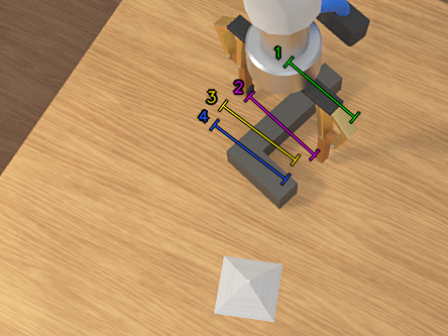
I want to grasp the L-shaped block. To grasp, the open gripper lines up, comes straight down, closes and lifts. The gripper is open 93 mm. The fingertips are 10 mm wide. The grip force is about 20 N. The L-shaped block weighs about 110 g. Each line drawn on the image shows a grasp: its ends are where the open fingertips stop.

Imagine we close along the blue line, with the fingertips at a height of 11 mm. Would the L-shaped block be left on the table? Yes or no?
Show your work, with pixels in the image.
Open fingertips: (214, 124) and (285, 179)
Way in: a finger hits the L-shaped block at (286, 173).
Answer: Yes
